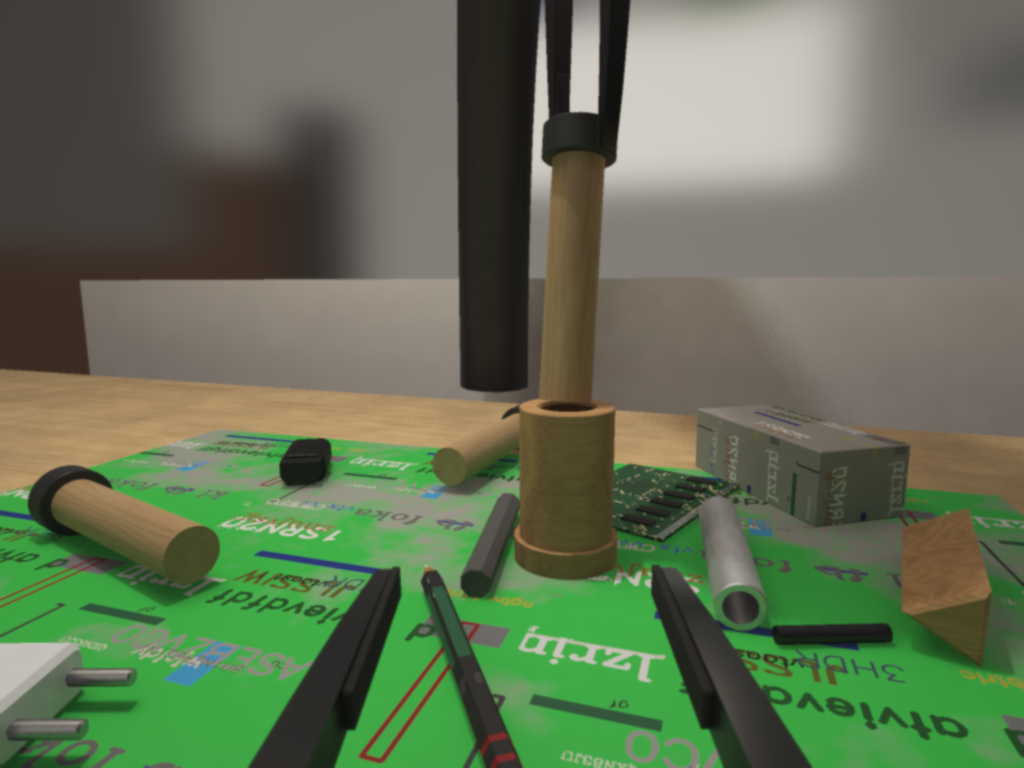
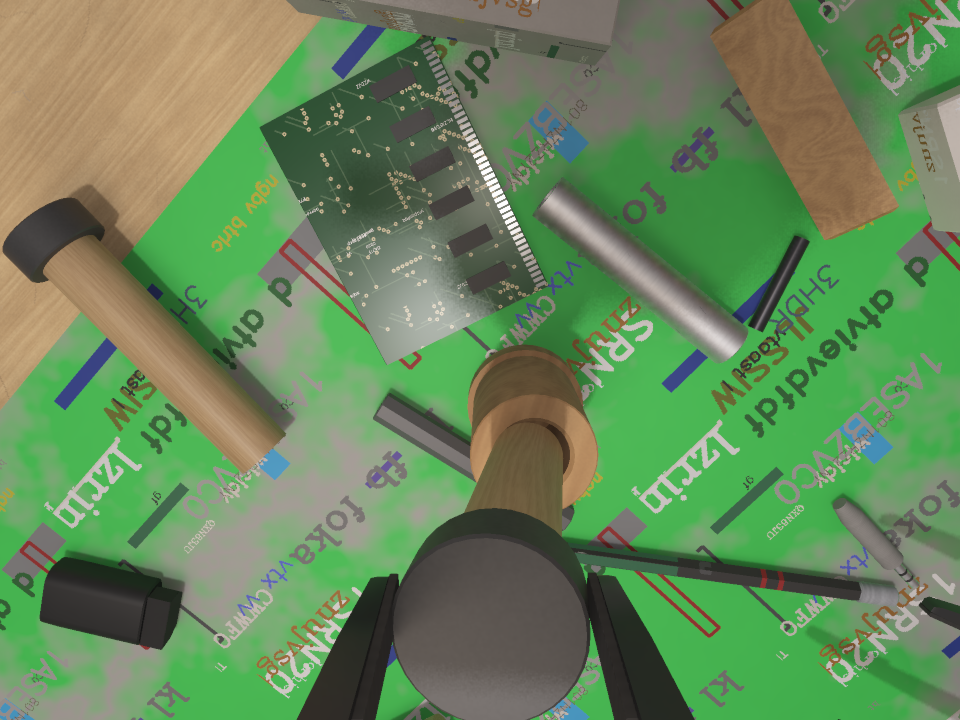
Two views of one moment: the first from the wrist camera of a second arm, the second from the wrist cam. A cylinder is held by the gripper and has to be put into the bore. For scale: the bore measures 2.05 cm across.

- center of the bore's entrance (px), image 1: x=567, y=406
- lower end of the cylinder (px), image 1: x=565, y=400
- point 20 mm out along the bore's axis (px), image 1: x=567, y=353
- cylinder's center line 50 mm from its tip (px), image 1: x=572, y=268
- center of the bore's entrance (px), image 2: x=534, y=456
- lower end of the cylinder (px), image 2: x=527, y=457
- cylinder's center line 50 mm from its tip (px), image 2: x=514, y=513
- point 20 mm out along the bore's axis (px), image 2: x=538, y=484
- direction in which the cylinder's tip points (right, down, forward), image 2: [0.12, -0.11, 0.99]
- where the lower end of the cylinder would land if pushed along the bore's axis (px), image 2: x=526, y=455
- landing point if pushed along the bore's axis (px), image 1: x=565, y=405
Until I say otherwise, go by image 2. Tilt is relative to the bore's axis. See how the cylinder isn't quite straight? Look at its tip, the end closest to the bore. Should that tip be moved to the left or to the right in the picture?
Left
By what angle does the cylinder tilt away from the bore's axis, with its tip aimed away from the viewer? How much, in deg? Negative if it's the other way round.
7
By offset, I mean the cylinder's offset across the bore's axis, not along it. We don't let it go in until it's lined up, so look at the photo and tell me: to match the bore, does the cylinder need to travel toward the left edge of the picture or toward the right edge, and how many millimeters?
Toward the right edge, 1.9 mm
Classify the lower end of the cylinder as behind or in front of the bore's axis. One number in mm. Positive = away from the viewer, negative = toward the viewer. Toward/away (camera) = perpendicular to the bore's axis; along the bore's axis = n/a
-0.7
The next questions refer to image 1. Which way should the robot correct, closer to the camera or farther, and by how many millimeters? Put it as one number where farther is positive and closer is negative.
-1.9 mm
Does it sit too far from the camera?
Yes.
